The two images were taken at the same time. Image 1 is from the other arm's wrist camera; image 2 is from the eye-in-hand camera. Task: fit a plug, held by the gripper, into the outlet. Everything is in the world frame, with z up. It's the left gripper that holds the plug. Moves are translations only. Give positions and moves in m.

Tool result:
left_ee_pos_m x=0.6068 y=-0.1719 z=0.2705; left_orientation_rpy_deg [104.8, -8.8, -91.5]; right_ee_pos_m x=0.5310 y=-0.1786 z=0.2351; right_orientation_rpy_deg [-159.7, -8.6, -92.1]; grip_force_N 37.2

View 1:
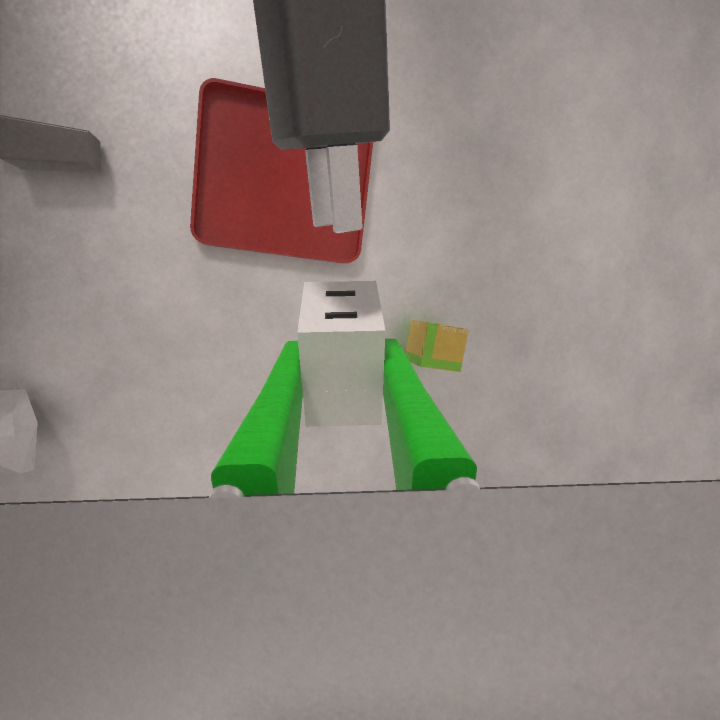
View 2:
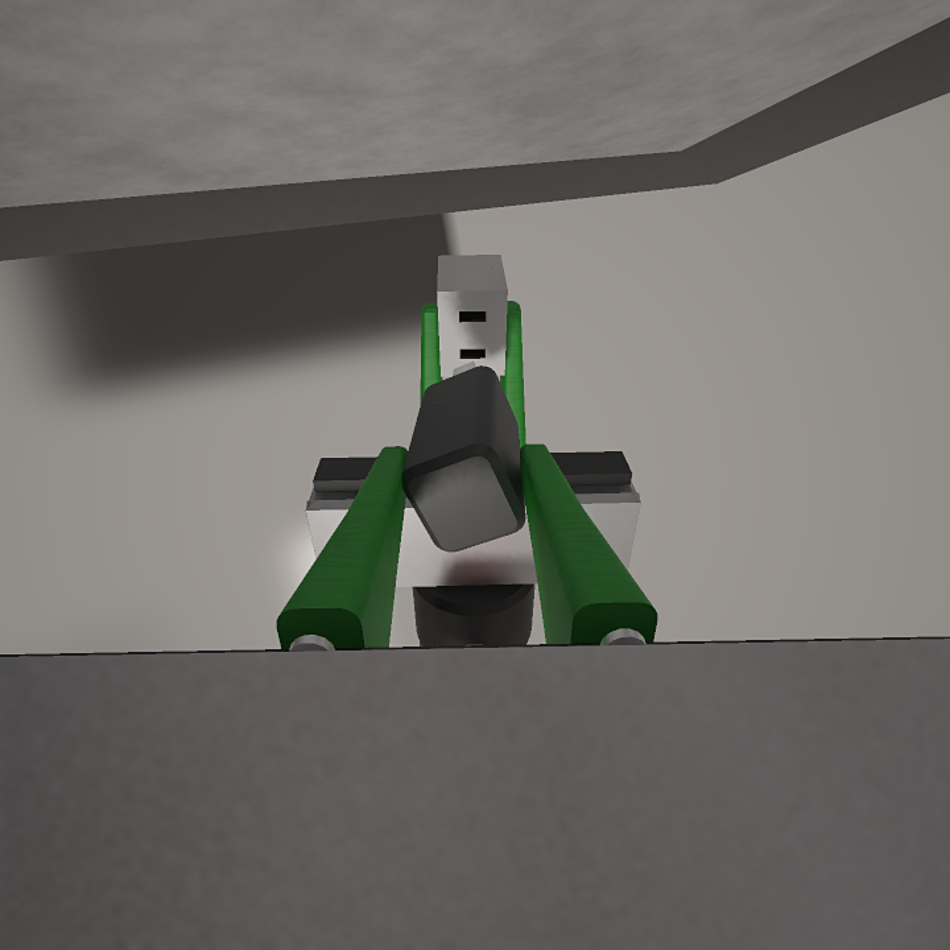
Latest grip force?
37.2 N
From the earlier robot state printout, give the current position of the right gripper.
x=0.5310 y=-0.1786 z=0.2351
